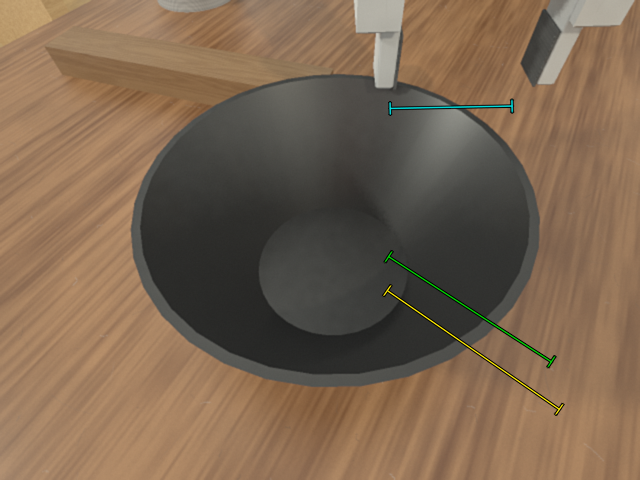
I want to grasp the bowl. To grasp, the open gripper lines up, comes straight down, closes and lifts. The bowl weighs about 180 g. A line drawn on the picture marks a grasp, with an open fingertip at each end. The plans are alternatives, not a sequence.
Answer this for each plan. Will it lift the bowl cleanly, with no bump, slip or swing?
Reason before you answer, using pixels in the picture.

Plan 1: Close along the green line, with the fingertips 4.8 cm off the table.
Open fingertips: [388, 256] and [551, 361]
Way in: clear.
The fingers overlap it by 1.8 cm from their tips.
Width at the pads: 1.4 cm
Once gripped, the pads press on it about 15° from head-on.
Weight: about 180 g
Center of mass: [331, 236], 7.3 cm horizontally from the middle of where it's gripped
That's more twist than the pads can resist.
Answer: No.

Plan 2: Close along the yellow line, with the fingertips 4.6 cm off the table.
Open fingertips: [387, 290] and [559, 409]
Way in: clear.
The fingers overlap it by 2.0 cm from their tips.
Width at the pads: 1.8 cm
Once gripped, the pads press on it about 20° from head-on.
Weight: about 180 g
Center of mass: [331, 236], 7.3 cm horizontally from the middle of where it's gripped
That's more twist than the pads can resist.
Answer: No.
